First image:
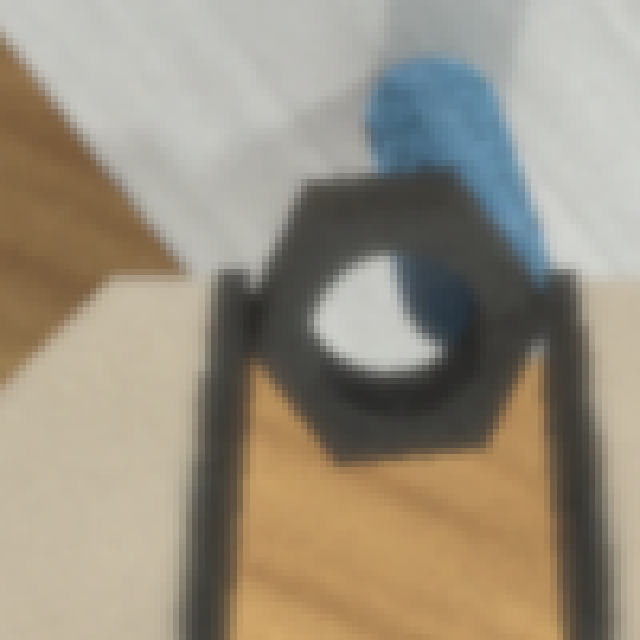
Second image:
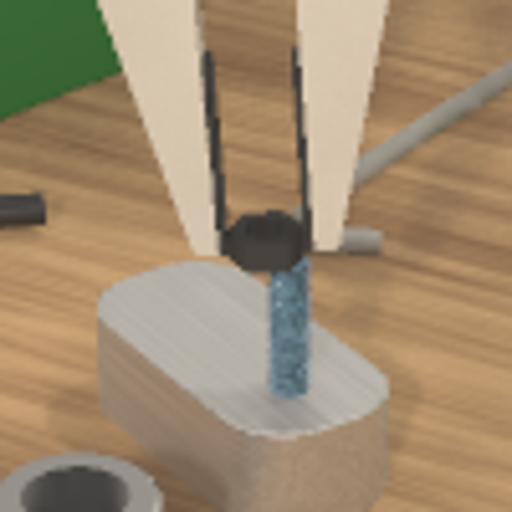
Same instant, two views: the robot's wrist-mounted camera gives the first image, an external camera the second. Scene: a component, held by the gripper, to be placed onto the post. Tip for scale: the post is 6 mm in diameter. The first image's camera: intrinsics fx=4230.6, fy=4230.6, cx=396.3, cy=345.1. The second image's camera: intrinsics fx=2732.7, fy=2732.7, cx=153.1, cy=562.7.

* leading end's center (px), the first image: x=390, y=290
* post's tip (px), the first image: x=477, y=288
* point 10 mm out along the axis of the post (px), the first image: x=502, y=382
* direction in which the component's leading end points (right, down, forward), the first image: [-0.07, -0.35, 0.93]
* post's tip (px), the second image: x=290, y=260
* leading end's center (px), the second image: x=266, y=258
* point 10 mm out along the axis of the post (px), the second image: x=290, y=197
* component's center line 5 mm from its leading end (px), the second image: x=266, y=227
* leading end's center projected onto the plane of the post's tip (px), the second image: x=266, y=259
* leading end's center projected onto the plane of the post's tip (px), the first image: x=389, y=289
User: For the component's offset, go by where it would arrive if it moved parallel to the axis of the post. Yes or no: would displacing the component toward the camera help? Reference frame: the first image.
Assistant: No
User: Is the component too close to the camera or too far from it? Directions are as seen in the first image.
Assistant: Too close
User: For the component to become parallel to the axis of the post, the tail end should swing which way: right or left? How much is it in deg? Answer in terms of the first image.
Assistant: 0 deg
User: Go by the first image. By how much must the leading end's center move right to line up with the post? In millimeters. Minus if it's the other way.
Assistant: 3.2
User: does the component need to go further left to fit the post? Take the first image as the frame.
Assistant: no
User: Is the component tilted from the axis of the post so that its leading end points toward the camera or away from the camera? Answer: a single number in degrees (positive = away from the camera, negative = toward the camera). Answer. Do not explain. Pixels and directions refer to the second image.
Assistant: 0
